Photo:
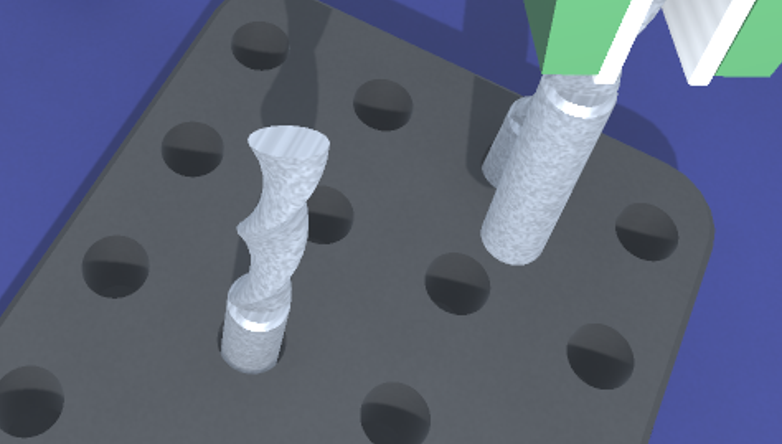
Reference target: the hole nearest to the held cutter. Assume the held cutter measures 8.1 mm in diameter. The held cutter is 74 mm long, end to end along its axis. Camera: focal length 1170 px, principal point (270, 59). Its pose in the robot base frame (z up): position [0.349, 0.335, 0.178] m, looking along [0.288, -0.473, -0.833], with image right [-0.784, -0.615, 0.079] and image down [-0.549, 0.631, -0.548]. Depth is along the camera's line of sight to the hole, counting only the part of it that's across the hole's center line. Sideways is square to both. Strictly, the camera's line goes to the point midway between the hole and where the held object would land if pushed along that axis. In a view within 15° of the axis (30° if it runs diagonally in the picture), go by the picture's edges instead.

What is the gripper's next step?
Swing the held cutter's rear end 3.4° right and 4.0° towards the camera, pivoting on its leading end. Move the held cutter 3.3 mm left and 0.6 mm away from the camera. Then push it straight in.
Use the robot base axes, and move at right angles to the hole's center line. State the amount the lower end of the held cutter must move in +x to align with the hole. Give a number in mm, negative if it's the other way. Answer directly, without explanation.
3.4
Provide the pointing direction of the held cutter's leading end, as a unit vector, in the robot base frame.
[-0.07, 0.06, -1.00]
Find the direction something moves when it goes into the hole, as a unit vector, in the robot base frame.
[0.00, 0.00, -1.00]
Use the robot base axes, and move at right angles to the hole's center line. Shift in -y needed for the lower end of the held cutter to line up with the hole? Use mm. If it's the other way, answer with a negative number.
0.2
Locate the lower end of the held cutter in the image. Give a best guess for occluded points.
(511, 240)
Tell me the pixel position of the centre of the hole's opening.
(457, 283)
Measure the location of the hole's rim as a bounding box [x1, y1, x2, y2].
[424, 252, 490, 314]
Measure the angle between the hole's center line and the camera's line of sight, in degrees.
26.2°
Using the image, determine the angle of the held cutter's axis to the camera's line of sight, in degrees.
33.3°
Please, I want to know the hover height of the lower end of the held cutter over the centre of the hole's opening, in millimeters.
20.0 mm
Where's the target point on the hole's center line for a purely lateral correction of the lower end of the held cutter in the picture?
(490, 223)
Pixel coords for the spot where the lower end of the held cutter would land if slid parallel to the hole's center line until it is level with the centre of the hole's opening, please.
(476, 298)
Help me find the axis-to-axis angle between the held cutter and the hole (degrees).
5.3°
